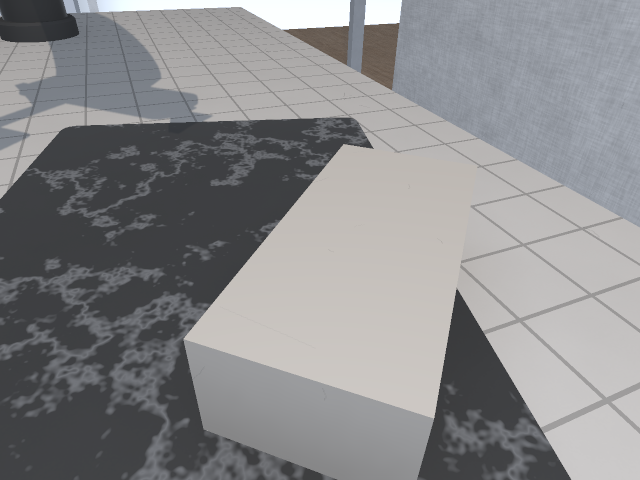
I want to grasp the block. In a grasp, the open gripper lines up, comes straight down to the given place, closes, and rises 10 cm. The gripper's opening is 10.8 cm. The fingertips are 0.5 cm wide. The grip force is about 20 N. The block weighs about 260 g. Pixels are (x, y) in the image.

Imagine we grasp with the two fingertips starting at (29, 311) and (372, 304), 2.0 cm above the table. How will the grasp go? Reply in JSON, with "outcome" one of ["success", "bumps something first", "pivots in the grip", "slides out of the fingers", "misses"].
{"outcome": "bumps something first"}
